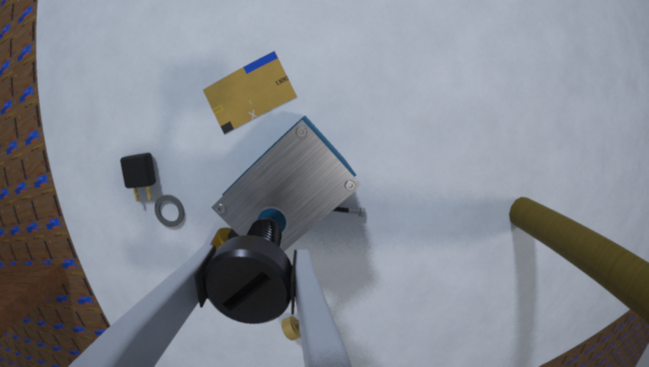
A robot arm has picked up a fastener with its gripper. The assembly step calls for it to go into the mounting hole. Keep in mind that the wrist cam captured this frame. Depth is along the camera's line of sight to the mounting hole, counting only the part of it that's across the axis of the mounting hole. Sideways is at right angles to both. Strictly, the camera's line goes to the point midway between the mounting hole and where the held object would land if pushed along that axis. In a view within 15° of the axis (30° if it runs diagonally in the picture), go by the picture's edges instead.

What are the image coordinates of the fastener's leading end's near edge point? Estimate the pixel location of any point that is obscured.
(270, 219)

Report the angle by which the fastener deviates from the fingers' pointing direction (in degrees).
0

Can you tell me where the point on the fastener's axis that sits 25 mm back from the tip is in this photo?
(259, 250)

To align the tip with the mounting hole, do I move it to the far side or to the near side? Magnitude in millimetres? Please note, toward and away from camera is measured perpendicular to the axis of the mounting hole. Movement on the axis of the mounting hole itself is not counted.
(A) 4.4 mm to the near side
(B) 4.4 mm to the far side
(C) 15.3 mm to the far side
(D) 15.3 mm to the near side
B

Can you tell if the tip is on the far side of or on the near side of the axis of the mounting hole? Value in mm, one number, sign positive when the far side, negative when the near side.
-4.4

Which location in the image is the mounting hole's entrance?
(271, 222)

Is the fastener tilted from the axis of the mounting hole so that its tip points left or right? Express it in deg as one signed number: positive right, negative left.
0

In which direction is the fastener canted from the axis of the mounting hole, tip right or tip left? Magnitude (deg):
0°

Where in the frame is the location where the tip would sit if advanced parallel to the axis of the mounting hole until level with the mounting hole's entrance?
(271, 216)

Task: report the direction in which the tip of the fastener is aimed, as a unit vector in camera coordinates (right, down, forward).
[-0.04, -0.23, 0.97]

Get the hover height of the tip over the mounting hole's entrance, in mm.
27.8

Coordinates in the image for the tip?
(266, 232)
